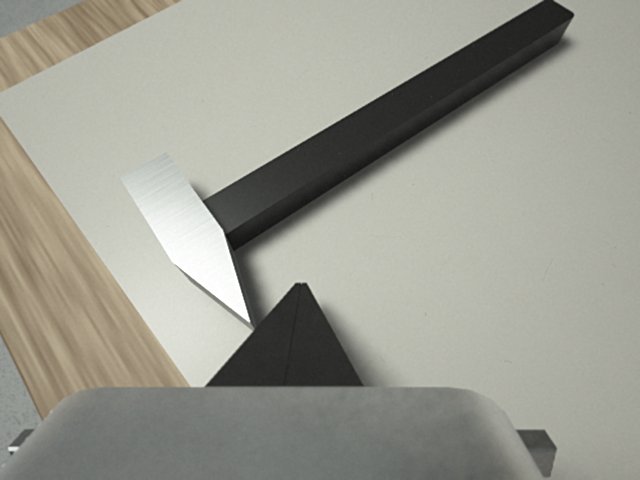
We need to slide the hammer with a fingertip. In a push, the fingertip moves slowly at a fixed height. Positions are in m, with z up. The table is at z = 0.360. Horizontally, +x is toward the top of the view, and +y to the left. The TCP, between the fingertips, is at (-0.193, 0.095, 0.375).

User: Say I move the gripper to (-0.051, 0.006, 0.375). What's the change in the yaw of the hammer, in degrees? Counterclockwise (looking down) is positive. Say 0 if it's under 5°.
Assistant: 8
